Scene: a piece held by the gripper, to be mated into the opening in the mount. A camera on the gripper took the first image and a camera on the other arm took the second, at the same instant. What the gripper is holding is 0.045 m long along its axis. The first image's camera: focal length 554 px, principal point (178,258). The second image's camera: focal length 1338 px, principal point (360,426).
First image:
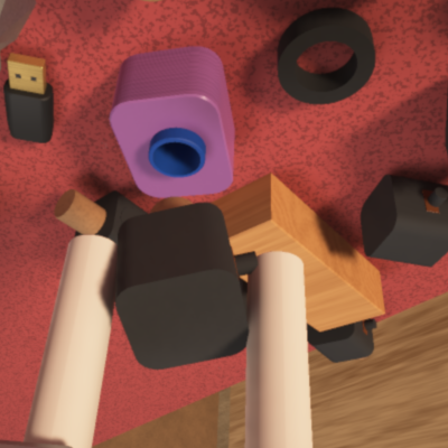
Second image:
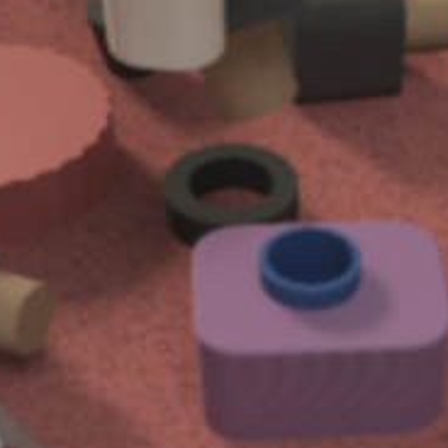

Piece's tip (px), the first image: (173,216)
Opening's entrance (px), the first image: (176,159)
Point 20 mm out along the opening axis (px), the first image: (171,205)
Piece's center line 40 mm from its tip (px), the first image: (183,309)
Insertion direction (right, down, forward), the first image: [0.08, -0.84, 0.54]
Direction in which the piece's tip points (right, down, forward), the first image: [-0.06, -0.61, 0.79]
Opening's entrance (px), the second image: (310,256)
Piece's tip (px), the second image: (258,102)
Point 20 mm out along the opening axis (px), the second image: (310,169)
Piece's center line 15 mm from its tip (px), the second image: (228,20)
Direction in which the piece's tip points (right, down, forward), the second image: [0.29, 0.77, 0.57]
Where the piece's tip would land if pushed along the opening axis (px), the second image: (262,245)
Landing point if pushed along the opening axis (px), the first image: (182,139)

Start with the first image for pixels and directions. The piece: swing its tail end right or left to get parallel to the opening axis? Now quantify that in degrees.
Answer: Left, 7 deg

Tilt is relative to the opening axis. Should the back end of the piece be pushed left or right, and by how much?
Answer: Left, 7°

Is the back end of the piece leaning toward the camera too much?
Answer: Yes

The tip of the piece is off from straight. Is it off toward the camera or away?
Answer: away

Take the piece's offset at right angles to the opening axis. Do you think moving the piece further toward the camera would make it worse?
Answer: Yes

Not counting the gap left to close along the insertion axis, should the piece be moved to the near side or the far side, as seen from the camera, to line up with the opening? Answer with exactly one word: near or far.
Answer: far
